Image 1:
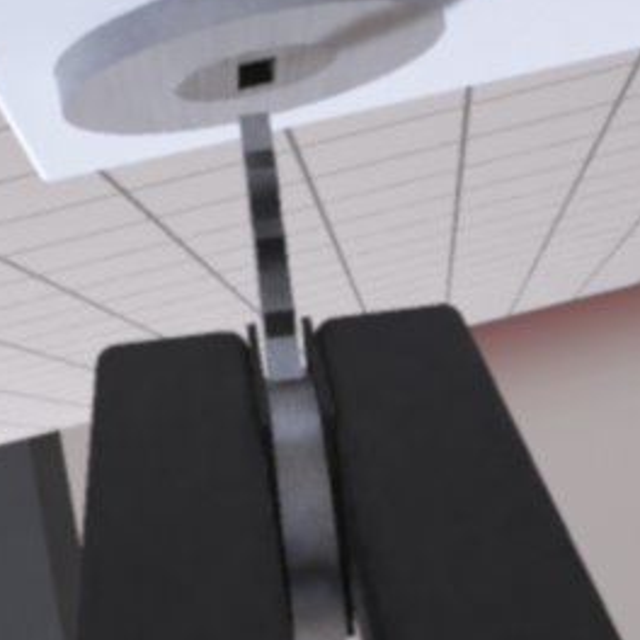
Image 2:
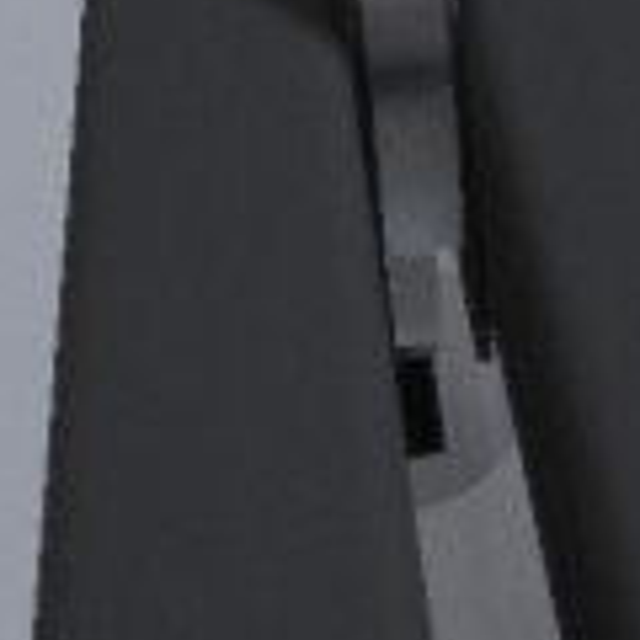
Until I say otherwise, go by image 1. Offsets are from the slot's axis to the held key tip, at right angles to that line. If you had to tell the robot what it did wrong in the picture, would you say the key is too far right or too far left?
I'd say it's too far left.
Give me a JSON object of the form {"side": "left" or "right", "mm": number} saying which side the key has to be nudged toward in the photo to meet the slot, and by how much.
{"side": "right", "mm": 1.0}
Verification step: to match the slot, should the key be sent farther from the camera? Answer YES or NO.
NO
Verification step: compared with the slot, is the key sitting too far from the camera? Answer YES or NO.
YES
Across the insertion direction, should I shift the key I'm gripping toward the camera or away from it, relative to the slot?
I should shift it toward the camera.
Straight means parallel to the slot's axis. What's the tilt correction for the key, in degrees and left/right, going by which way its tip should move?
6° left
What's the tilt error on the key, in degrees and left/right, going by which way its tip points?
6° right
